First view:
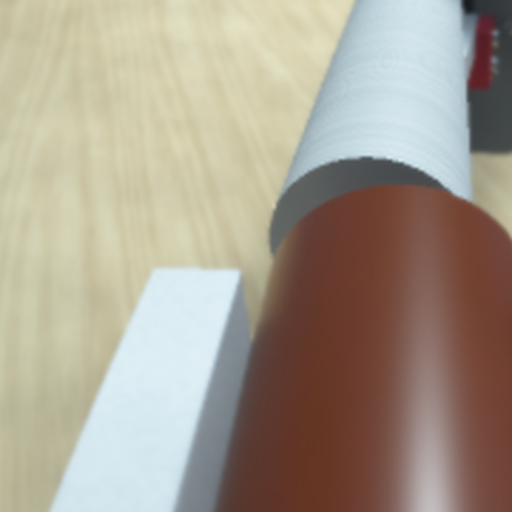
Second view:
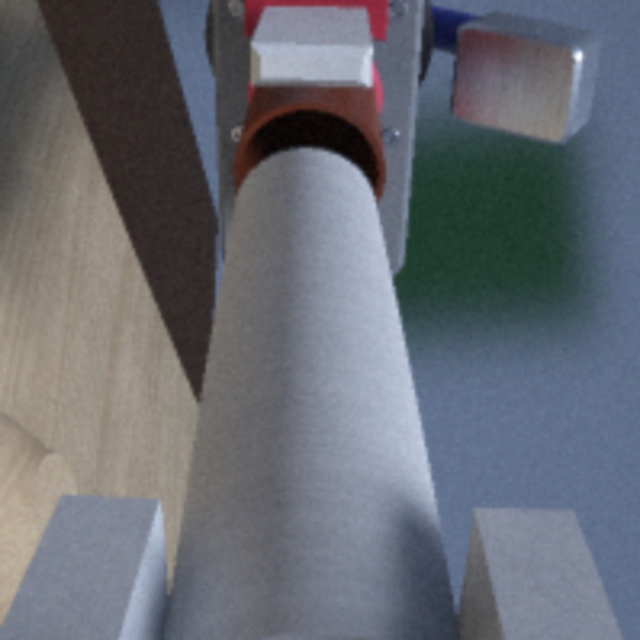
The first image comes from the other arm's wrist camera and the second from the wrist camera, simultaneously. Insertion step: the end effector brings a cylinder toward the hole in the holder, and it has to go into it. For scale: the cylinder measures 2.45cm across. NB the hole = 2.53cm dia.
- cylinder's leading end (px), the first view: (370, 248)
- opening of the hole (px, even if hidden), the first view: (398, 300)
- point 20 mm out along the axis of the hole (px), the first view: (398, 206)
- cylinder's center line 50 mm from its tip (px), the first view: (396, 84)
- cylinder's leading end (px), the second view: (305, 215)
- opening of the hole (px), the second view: (308, 174)
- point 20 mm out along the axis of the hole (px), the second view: (305, 222)
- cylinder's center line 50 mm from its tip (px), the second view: (307, 373)
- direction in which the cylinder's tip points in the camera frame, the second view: [-0.02, -0.58, 0.81]
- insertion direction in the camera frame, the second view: [0.02, -0.63, 0.78]
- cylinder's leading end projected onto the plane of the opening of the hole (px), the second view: (307, 190)
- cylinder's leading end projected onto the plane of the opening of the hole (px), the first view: (367, 302)

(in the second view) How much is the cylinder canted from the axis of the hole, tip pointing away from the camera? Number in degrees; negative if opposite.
+3

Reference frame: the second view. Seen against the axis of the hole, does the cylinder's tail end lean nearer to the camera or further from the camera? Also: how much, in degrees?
nearer, 3°

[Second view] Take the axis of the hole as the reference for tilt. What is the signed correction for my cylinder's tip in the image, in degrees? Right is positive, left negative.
2°

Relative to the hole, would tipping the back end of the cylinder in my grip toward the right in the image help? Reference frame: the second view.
No

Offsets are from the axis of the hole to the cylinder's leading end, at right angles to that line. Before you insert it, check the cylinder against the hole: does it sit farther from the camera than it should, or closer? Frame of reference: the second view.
Farther

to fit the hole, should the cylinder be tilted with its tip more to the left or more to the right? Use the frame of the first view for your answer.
right

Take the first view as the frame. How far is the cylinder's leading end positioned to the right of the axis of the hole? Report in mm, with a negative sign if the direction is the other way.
-3

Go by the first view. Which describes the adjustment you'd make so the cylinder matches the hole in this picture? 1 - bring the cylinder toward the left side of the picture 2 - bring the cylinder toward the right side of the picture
2
